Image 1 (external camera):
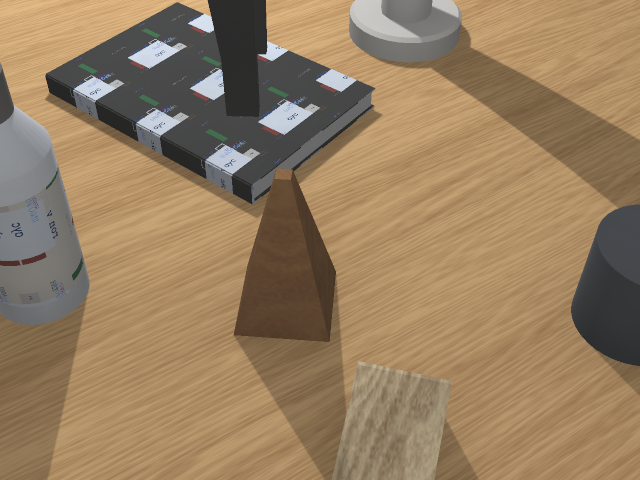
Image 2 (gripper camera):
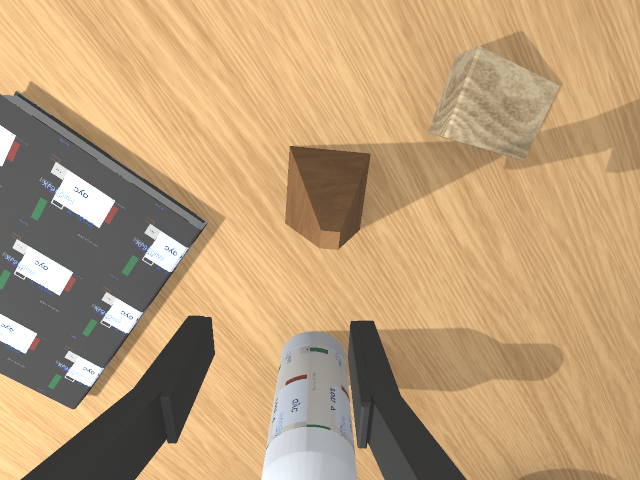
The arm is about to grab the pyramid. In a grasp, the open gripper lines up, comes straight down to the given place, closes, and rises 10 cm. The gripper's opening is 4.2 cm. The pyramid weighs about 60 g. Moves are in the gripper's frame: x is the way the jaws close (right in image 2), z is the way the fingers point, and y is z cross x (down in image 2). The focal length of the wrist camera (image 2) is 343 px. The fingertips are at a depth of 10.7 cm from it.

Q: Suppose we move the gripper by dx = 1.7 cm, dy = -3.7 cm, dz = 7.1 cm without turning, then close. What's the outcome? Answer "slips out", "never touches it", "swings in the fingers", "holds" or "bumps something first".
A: never touches it
